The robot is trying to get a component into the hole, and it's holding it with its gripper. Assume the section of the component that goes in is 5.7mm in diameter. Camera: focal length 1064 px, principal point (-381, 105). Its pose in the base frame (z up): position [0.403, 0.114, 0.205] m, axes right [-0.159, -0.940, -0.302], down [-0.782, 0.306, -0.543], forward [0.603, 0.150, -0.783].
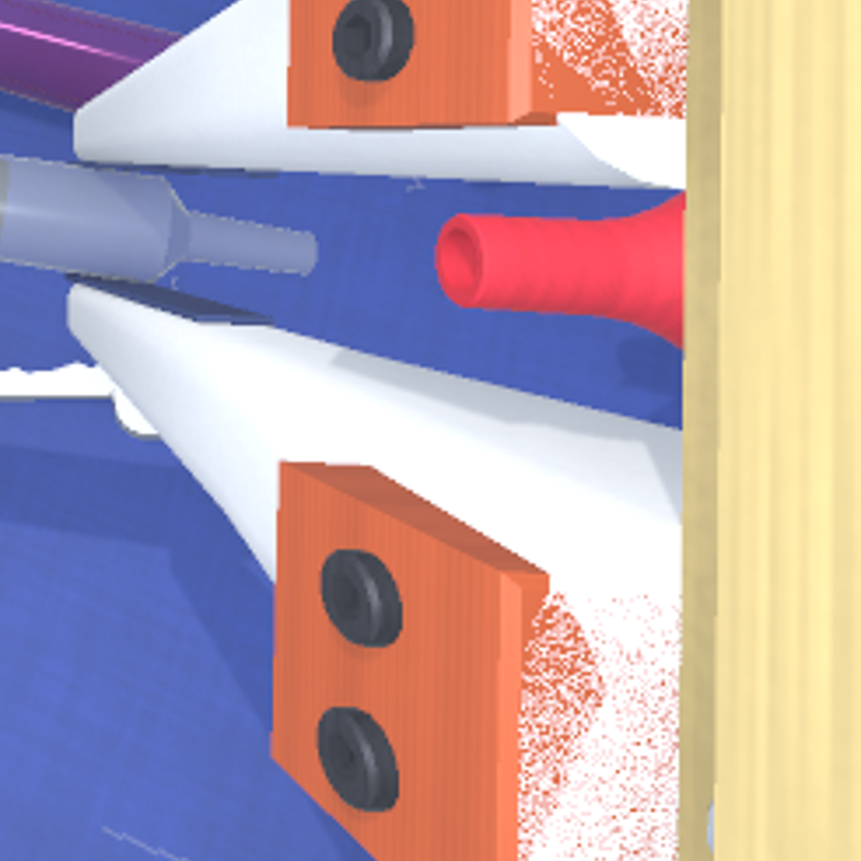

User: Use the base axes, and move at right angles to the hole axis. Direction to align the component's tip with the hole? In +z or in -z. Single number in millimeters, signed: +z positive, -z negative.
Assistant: -9.6

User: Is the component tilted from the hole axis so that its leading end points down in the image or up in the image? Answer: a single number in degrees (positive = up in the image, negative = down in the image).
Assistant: -6

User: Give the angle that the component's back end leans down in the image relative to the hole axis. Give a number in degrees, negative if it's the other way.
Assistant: -6

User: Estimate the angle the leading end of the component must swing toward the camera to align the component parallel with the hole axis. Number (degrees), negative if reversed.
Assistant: -1

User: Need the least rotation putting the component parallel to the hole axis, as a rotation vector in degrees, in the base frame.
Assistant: [-2, 0, 6]

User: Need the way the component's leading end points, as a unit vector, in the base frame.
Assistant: [-0.40, -0.90, -0.18]

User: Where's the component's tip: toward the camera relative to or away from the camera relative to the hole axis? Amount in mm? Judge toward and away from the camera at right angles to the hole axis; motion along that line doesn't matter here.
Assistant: Toward, 11.0 mm

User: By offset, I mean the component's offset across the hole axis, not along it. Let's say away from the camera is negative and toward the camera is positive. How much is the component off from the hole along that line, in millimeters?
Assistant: +11.0 mm
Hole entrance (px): (458, 260)
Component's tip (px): (308, 254)
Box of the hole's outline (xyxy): [441, 228, 476, 292]
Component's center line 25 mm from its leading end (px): (71, 218)
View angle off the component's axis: 70 degrees
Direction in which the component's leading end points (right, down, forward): [0.96, 0.14, -0.24]
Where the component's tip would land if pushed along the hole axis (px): (515, 265)
